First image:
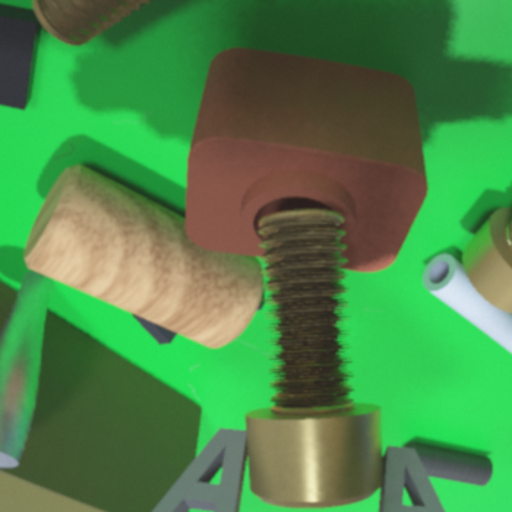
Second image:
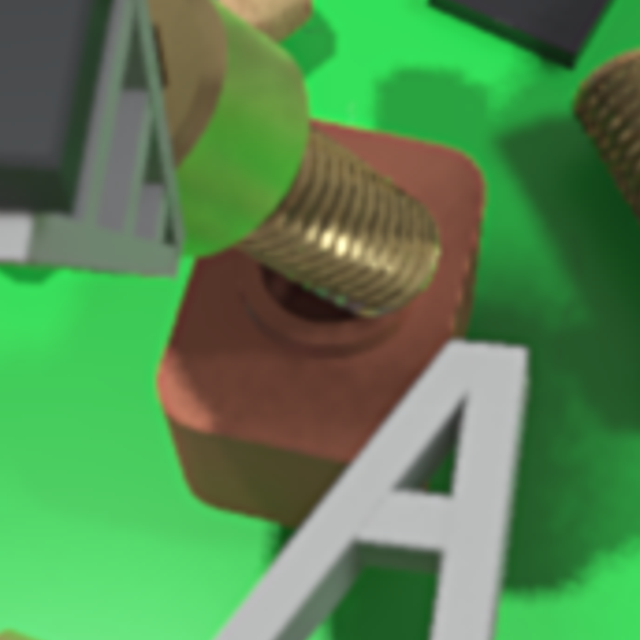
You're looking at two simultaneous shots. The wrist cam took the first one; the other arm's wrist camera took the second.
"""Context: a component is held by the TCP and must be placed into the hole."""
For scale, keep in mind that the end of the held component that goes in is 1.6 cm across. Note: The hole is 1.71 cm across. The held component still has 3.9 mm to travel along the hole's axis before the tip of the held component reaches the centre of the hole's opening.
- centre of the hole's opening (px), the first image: (297, 226)
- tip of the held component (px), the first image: (300, 217)
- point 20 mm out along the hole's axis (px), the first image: (292, 311)
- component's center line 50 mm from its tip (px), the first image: (316, 489)
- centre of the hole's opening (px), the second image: (329, 261)
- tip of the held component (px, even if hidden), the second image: (385, 256)
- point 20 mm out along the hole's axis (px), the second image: (324, 180)
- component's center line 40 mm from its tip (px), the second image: (180, 126)
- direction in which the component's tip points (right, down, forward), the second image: [0.49, 0.30, 0.82]
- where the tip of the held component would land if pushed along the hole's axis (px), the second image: (385, 270)
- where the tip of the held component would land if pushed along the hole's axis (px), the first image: (301, 202)
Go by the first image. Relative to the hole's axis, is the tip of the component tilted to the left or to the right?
left
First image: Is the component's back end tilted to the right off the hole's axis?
yes
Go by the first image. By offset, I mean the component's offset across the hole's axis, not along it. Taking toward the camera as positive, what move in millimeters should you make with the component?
-7.0 mm
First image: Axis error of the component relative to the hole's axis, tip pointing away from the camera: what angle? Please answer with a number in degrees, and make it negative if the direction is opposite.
-31
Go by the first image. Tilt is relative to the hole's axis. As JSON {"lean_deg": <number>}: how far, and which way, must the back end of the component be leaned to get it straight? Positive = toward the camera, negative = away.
{"lean_deg": 31}
